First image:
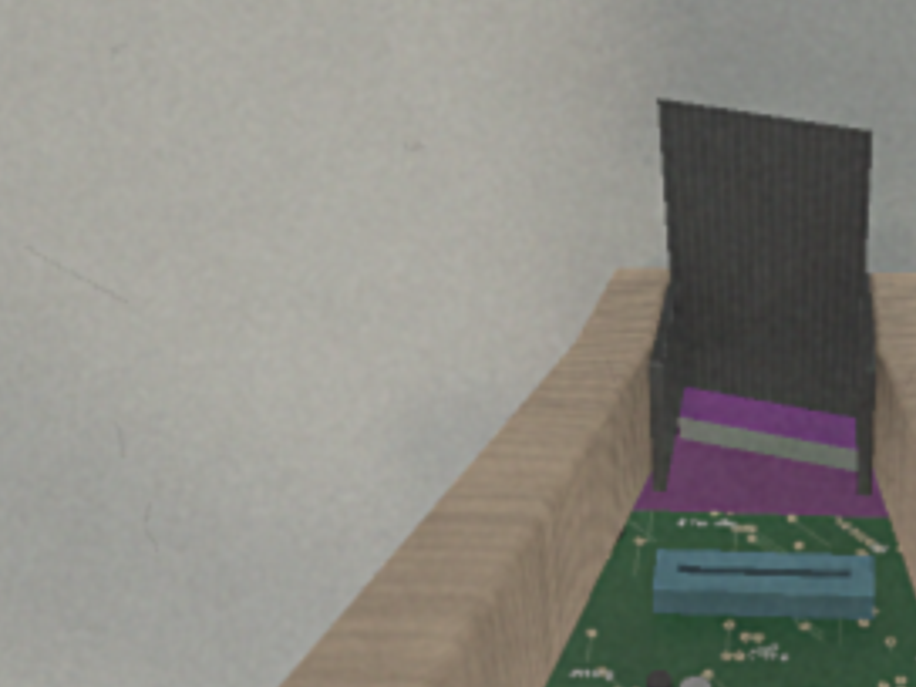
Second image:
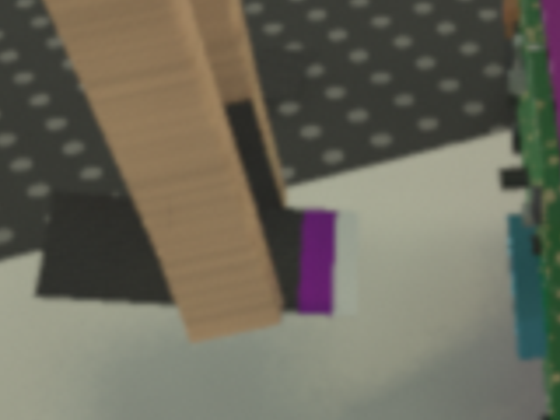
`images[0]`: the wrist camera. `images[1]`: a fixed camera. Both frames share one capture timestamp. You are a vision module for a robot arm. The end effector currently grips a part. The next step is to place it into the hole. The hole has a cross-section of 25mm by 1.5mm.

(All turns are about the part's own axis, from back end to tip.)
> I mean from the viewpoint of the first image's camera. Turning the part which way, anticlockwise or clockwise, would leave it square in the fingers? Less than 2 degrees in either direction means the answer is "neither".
anticlockwise
